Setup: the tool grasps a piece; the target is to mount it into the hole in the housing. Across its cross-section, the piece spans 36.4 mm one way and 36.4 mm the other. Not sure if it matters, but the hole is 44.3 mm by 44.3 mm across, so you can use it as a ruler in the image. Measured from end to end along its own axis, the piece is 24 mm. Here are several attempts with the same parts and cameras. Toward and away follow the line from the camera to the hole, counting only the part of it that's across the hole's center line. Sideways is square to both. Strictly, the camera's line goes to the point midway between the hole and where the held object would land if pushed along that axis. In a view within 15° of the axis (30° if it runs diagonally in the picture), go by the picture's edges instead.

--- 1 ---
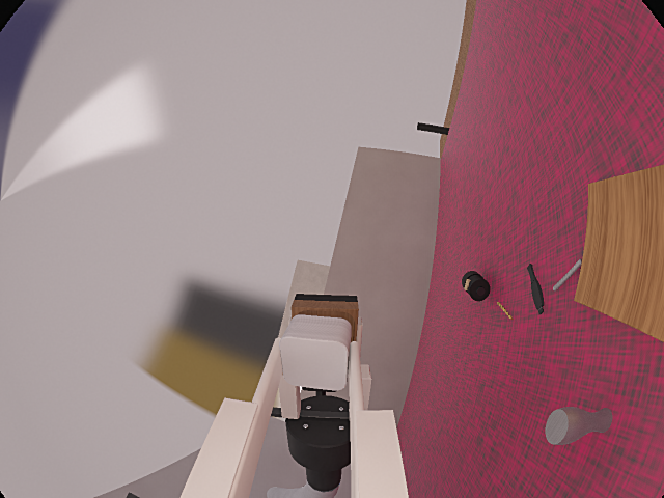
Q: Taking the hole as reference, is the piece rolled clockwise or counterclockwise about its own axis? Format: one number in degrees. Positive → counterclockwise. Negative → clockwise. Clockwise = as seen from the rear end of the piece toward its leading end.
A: 1
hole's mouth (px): (324, 336)
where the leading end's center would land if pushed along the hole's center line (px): (324, 317)
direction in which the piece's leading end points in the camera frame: [0.14, -0.31, 0.94]

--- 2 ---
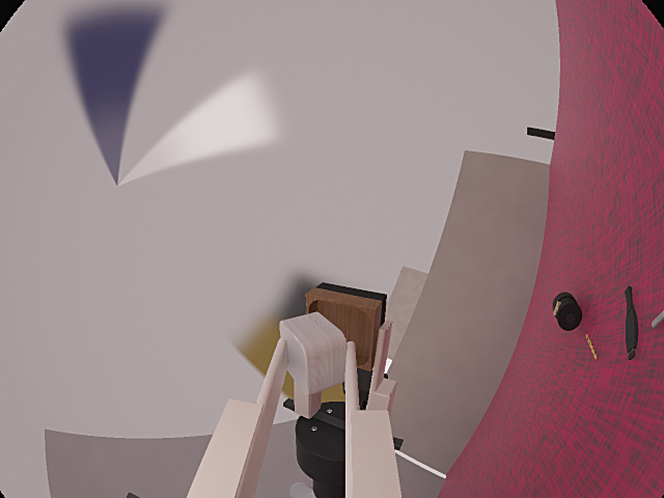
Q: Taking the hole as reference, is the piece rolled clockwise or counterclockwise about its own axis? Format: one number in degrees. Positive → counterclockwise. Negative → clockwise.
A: 0
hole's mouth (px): (338, 334)
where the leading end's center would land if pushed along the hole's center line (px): (341, 334)
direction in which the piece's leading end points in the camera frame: [0.85, -0.14, 0.50]
